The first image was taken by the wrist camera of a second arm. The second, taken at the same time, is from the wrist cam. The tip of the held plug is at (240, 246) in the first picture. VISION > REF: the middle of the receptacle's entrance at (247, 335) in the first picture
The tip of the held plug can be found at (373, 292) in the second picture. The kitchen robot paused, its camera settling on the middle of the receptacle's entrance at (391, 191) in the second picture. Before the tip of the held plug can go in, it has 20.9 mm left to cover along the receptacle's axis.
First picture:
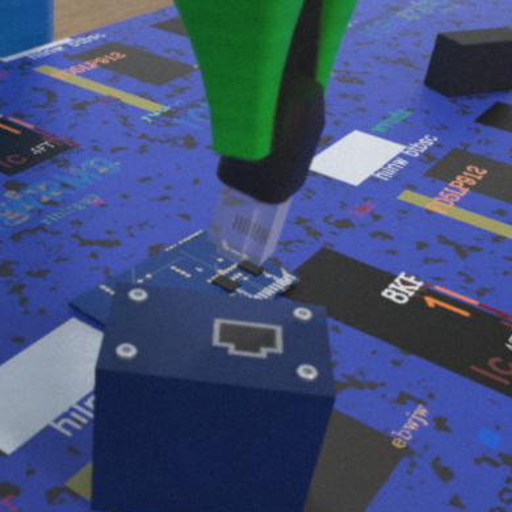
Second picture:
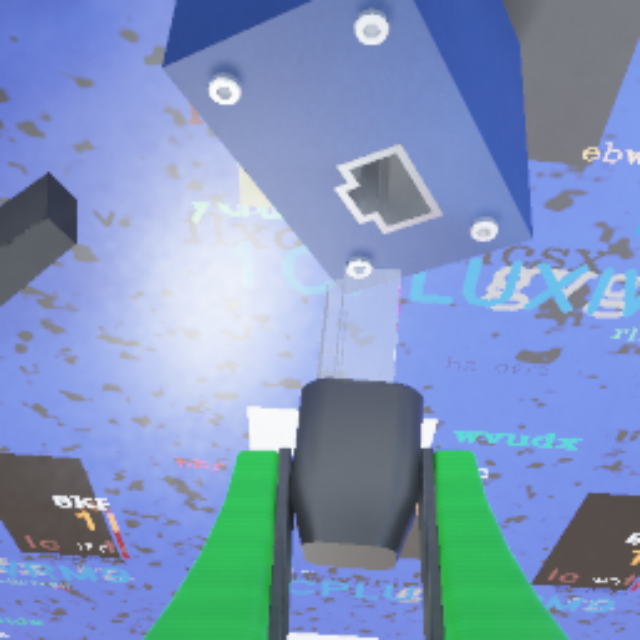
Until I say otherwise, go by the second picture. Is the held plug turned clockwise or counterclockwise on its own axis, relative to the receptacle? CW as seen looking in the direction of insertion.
clockwise

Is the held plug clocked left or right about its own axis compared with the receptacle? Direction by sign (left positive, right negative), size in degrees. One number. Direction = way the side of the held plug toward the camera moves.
-27

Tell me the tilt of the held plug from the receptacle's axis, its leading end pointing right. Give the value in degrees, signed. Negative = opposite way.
2

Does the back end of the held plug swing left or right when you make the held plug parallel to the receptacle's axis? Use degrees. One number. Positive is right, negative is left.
2

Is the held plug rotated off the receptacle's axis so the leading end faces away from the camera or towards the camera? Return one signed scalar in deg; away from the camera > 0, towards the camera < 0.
-8

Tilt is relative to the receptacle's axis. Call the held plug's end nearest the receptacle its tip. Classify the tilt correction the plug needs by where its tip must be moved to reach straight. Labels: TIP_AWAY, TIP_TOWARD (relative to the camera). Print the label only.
TIP_AWAY

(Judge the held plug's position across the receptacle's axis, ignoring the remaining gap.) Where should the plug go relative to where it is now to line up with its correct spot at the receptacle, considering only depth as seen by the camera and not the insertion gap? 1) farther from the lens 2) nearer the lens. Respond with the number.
1

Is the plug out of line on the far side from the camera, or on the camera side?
On the camera side, 4.1 mm.

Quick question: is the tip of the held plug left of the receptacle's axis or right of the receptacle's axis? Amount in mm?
1.9 mm left

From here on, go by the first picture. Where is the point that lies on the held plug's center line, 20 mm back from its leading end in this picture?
(267, 155)

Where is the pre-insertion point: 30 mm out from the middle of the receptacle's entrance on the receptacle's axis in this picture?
(271, 207)

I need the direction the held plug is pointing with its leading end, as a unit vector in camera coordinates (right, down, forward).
[-0.15, 0.69, 0.71]

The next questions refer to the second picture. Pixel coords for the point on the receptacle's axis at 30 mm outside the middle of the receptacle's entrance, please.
(385, 373)

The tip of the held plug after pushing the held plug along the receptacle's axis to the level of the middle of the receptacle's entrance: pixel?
(378, 168)

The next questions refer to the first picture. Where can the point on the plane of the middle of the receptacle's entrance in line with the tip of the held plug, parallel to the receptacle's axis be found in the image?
(226, 332)
